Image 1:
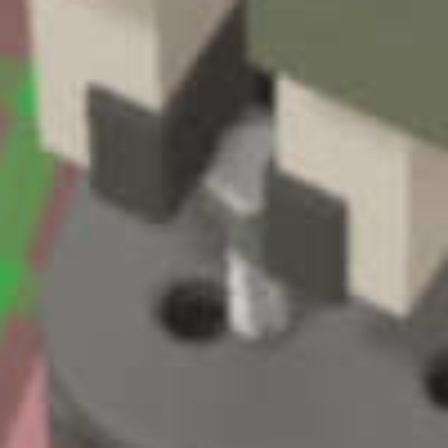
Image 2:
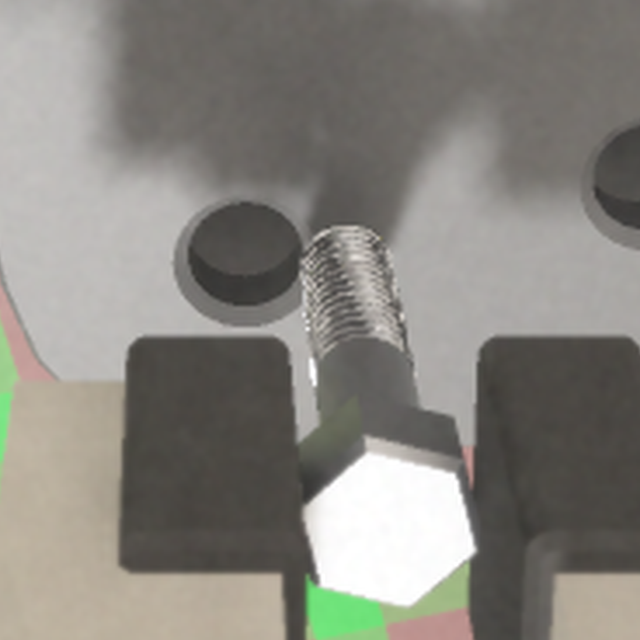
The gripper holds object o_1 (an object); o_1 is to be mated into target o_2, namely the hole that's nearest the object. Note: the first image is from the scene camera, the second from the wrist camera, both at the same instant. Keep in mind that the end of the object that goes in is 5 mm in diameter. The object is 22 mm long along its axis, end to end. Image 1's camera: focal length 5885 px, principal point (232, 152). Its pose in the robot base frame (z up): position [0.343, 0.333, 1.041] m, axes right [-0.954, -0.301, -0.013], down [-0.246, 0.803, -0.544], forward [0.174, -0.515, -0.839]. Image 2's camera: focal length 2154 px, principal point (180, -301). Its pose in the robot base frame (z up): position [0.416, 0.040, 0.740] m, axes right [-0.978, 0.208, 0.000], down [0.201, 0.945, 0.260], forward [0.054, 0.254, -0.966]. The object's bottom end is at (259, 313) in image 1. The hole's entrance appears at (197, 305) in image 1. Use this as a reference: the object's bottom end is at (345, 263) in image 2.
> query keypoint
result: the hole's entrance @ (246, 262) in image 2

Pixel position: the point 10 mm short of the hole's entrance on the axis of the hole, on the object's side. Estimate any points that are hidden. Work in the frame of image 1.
(195, 239)
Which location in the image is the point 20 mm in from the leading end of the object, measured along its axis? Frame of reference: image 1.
(258, 179)
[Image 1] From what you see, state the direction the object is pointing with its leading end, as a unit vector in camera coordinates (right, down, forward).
[0.01, 0.54, 0.84]
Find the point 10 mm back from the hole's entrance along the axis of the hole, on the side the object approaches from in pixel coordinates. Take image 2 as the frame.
(252, 365)
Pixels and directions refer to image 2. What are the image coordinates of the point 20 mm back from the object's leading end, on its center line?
(382, 495)
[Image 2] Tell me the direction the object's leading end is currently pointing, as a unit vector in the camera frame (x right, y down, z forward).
[-0.01, -0.26, 0.97]
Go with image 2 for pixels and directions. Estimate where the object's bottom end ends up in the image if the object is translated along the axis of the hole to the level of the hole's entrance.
(343, 247)
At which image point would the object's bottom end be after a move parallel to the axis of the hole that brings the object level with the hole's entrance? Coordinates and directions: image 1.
(259, 323)
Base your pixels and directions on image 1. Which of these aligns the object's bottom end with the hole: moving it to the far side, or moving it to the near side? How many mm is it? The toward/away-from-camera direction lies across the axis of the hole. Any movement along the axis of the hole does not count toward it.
far side, 2 mm
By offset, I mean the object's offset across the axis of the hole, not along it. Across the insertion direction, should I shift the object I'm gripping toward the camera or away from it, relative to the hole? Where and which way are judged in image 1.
I should shift it away from the camera.
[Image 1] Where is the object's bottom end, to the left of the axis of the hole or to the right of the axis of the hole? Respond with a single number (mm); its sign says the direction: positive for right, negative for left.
5
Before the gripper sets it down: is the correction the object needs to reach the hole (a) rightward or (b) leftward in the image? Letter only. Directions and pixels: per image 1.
b
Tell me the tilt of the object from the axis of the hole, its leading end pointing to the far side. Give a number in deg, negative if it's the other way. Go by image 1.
0.3
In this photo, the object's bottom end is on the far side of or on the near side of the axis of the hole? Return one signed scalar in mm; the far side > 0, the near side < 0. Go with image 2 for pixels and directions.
0
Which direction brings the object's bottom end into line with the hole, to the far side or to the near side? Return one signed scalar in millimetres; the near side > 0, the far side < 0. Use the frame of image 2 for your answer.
0
